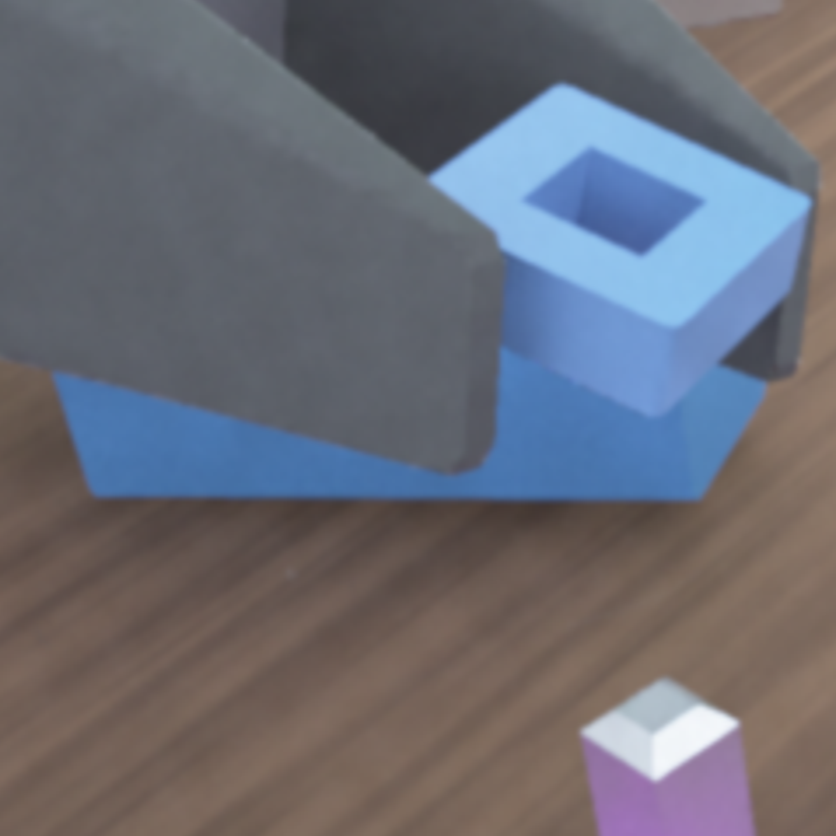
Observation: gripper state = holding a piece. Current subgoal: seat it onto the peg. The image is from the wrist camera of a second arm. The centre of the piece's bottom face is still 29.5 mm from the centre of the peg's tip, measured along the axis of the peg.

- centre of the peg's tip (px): (656, 708)
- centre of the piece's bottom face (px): (598, 293)
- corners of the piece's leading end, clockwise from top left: (387, 297), (546, 174), (793, 290), (656, 424)
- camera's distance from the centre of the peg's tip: 17.2 cm
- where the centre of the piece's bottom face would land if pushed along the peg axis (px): (660, 677)
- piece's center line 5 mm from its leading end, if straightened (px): (587, 218)

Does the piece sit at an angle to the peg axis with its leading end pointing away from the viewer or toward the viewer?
away

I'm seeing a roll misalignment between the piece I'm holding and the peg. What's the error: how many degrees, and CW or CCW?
20° CCW

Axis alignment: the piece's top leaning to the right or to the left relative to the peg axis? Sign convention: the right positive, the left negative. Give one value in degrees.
15

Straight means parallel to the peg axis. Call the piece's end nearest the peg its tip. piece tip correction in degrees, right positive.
15

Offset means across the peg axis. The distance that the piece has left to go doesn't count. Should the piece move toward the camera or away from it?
toward

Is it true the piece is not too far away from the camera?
No

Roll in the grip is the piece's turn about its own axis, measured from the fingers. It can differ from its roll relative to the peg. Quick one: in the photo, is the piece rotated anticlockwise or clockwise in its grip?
It's rotated anticlockwise in its grip.

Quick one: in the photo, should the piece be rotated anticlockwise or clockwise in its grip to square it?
It should be rotated clockwise in its grip.

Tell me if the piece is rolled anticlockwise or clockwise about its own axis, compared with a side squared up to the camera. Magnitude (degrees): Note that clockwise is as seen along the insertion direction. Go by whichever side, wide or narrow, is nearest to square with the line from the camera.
clockwise, 24°
